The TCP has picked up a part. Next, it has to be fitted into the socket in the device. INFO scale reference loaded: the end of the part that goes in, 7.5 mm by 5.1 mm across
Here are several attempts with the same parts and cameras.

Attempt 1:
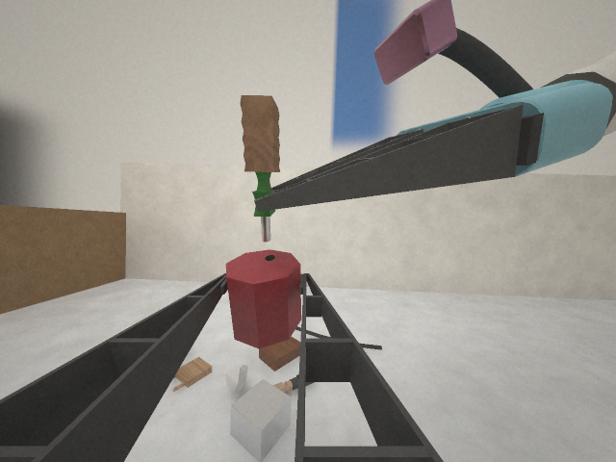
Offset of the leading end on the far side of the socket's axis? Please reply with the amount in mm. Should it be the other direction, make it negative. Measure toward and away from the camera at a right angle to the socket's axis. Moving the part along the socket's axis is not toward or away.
-0.5
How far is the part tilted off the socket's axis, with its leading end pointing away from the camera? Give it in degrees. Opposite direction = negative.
0
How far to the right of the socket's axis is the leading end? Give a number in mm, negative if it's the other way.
-1.6
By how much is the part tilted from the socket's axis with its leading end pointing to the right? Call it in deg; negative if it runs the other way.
-1
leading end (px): [266, 240]
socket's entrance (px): [270, 257]
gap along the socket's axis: 11.7 mm

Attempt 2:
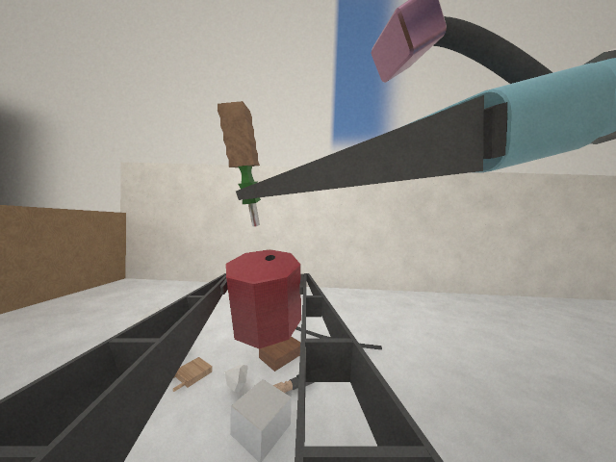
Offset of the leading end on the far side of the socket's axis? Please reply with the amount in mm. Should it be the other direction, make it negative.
21.9
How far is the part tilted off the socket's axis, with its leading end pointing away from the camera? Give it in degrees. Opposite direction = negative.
-1
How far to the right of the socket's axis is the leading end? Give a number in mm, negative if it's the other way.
-7.5
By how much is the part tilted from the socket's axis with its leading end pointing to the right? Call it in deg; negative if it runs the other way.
6
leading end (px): [256, 225]
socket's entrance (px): [270, 257]
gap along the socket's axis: 15.2 mm
